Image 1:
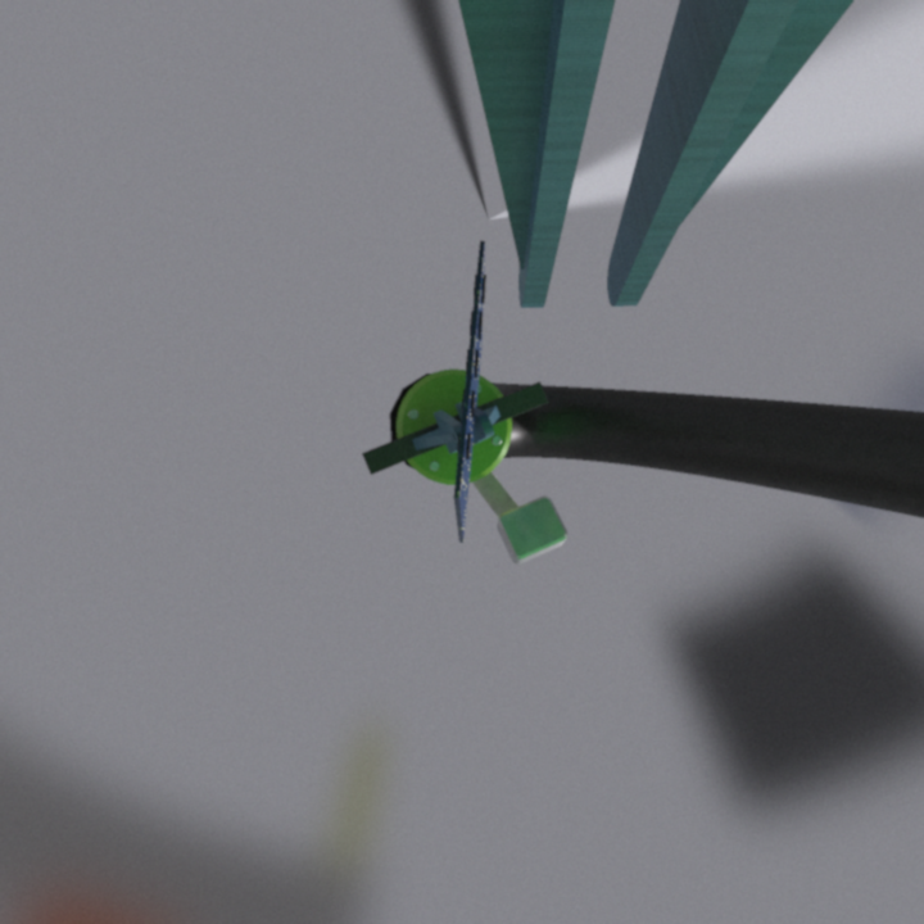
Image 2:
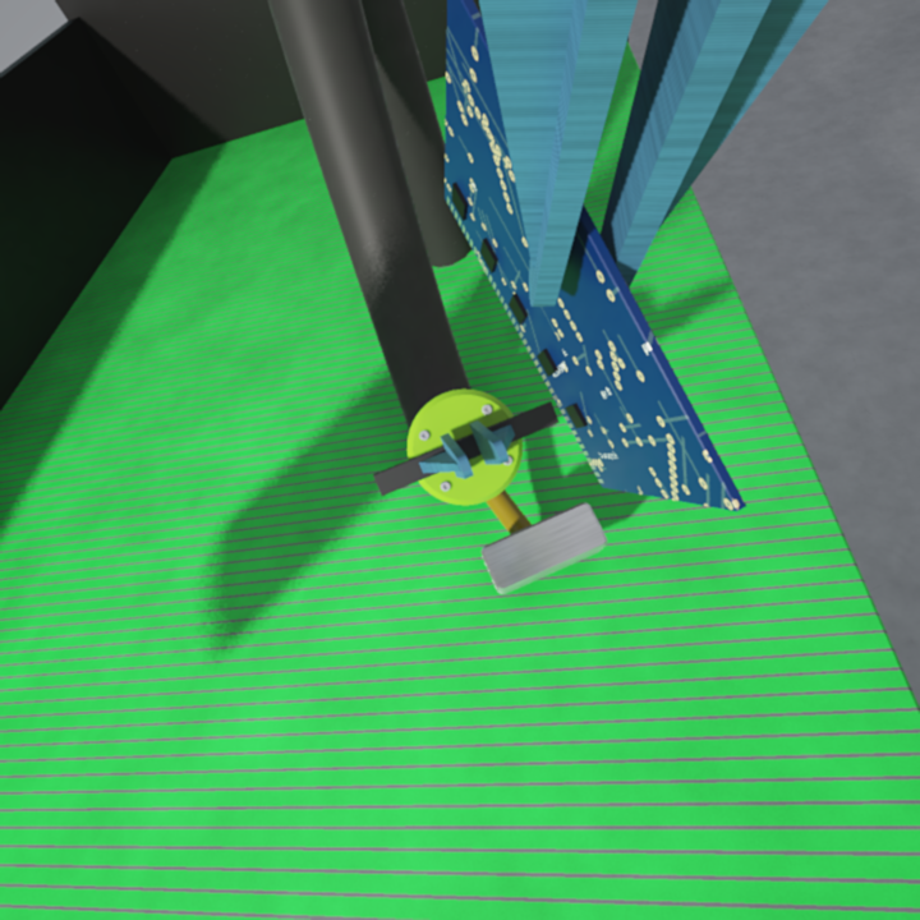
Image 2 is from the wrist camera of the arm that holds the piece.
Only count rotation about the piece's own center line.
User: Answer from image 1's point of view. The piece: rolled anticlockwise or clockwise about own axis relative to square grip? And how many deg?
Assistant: 28° clockwise

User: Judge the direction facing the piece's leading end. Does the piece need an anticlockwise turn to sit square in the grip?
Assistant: Yes

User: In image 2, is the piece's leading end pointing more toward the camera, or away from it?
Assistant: Away

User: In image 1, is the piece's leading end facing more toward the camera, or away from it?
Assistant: Toward

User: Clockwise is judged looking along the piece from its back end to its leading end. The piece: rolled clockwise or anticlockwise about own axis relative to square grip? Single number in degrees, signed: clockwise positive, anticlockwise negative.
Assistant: -28

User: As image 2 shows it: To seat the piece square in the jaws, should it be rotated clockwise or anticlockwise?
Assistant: Clockwise
